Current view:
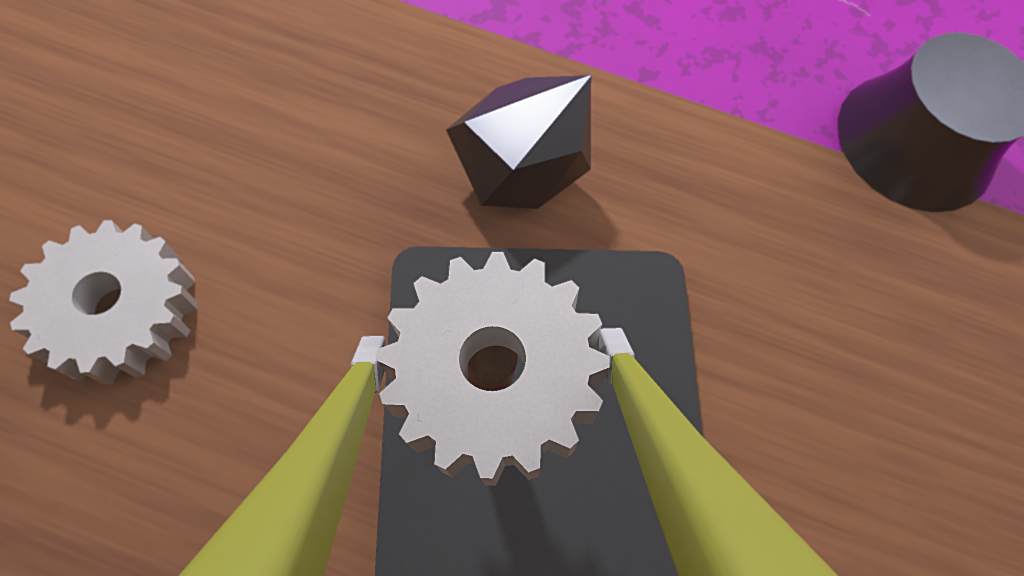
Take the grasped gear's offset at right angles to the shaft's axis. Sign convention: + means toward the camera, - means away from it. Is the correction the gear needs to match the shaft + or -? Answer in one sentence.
The correction is -.

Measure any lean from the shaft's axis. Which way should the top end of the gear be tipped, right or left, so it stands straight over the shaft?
It should be tipped right.

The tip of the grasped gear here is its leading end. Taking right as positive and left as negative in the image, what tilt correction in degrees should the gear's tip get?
-5°

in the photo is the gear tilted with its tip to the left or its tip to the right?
right

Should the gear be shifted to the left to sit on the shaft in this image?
Yes

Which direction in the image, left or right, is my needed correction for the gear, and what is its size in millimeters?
Left, 1.4 mm
